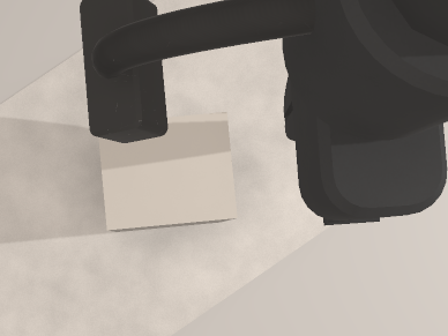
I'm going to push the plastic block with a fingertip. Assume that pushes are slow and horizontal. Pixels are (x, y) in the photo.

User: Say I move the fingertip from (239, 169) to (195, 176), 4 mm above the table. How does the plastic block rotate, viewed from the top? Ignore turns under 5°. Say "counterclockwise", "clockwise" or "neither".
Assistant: neither
